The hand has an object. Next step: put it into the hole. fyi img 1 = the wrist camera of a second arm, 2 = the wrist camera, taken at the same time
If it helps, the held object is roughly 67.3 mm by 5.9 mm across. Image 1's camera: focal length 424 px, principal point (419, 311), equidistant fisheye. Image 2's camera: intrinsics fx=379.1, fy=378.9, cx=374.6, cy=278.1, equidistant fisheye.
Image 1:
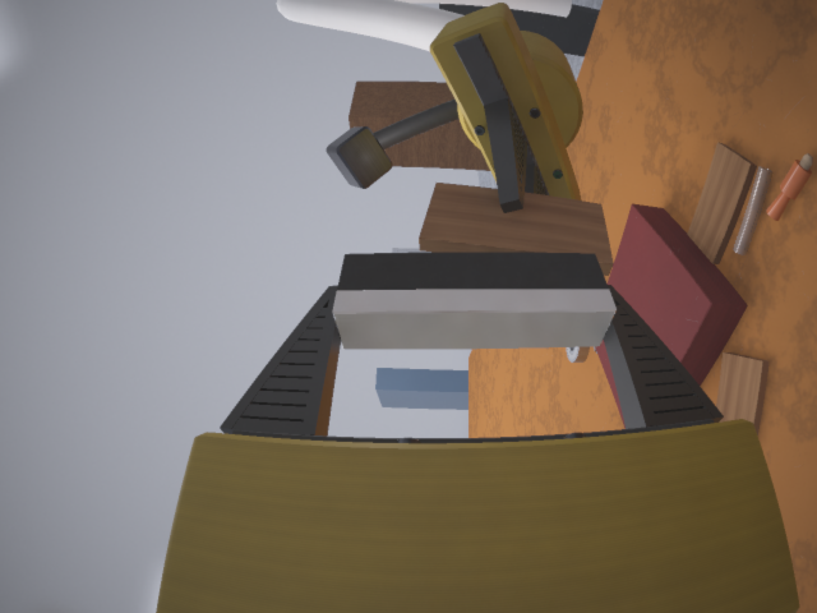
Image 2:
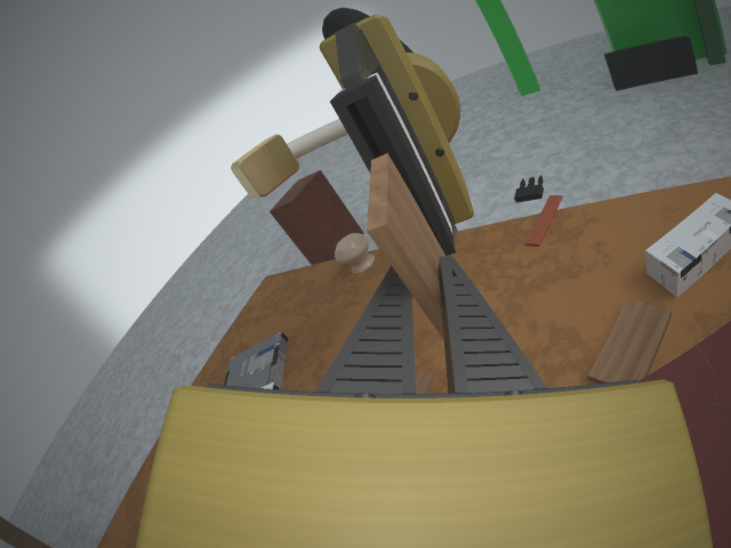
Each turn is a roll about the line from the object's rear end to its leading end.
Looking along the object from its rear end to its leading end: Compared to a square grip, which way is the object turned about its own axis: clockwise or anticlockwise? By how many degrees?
anticlockwise, 26.5°

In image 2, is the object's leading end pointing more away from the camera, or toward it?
away

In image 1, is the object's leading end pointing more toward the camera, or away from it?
toward

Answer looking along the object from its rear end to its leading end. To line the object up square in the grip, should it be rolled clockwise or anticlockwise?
clockwise

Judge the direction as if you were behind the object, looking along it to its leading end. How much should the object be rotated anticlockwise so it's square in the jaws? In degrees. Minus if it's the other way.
-26.5

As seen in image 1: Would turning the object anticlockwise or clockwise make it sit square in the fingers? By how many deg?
anticlockwise, 26.5°
